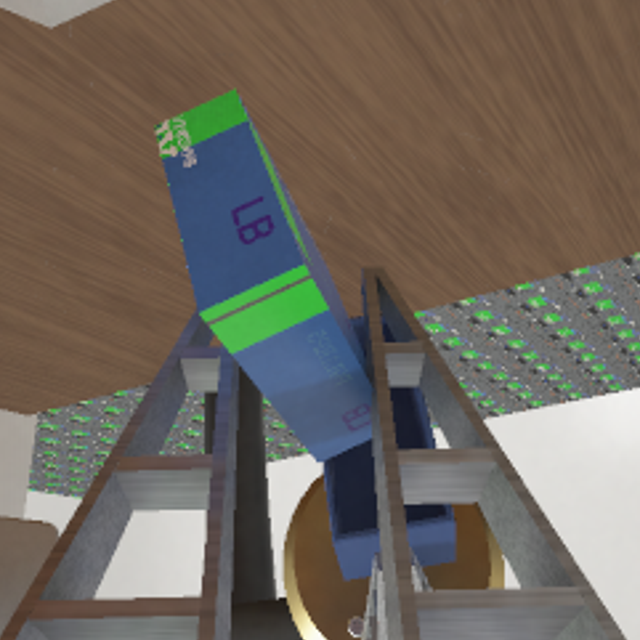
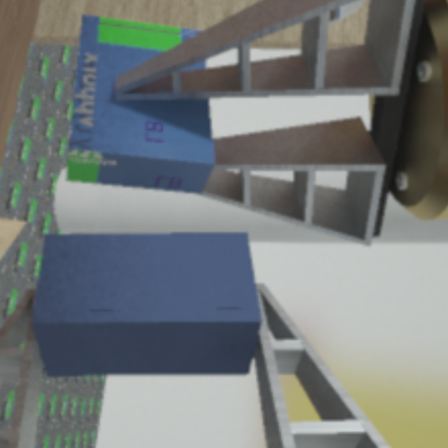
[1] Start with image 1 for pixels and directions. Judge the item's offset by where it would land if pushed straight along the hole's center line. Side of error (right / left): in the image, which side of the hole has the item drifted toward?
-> Left

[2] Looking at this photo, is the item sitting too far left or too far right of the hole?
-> It's sitting too far left.

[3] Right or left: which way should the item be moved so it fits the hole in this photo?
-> right

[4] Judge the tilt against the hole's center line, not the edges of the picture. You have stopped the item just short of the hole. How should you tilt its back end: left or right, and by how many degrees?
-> Right, 10°

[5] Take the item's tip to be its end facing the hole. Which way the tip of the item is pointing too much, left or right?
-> It points too much to the right.

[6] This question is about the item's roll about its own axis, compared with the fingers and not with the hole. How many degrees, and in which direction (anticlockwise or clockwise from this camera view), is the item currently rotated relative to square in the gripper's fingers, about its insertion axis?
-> 17°, anticlockwise

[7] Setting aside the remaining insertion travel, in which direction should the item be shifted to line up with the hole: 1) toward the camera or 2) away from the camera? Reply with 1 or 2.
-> 1

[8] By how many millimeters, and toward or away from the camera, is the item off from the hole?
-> 2.1 mm away from the camera.

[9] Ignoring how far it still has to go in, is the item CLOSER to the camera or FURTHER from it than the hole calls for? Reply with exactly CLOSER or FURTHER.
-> FURTHER

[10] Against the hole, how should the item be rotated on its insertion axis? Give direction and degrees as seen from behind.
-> Clockwise 11°
